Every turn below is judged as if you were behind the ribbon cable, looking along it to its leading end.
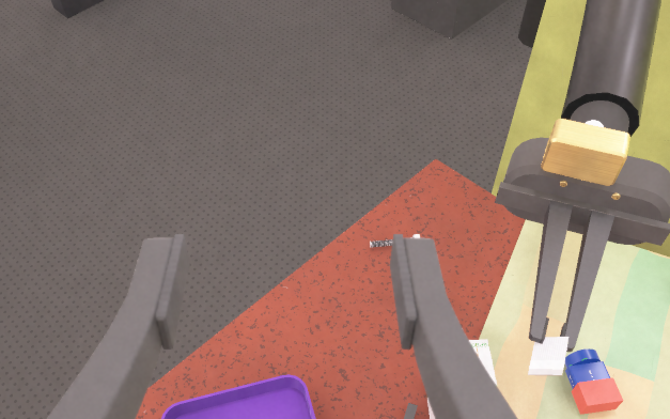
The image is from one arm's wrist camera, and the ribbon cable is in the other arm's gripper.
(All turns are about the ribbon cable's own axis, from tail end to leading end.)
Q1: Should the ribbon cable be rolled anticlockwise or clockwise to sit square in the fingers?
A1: anticlockwise
